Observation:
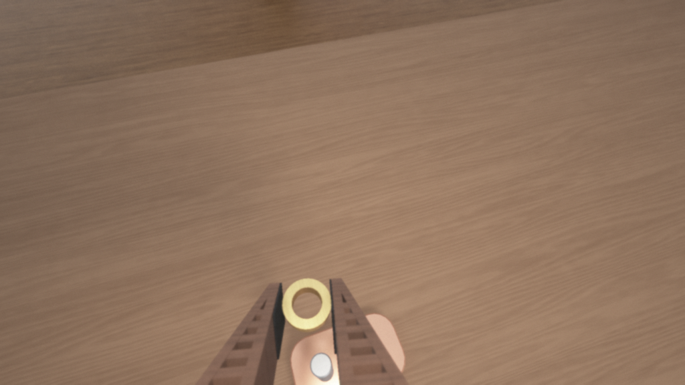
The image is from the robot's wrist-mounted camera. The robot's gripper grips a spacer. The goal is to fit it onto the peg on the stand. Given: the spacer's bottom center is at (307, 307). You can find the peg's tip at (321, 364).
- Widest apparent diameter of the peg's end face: 22 px
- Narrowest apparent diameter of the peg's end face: 19 px
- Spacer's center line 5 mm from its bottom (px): (307, 304)
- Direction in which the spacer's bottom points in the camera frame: [-0.06, 0.52, 0.85]
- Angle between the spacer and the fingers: 44°
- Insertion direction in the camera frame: [0.00, 0.55, 0.83]

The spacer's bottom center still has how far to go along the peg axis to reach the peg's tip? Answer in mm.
Can't tell exactly when looking along the axis: roughly 0 to 15 mm. A look from the side would help.
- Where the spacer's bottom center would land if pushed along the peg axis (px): (309, 312)
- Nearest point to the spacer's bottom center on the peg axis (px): (319, 362)

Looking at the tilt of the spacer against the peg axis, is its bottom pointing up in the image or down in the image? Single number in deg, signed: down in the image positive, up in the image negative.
-2

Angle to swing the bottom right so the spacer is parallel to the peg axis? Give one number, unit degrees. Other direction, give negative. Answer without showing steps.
4

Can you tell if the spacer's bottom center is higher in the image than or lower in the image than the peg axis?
Higher

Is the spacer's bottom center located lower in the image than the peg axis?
No
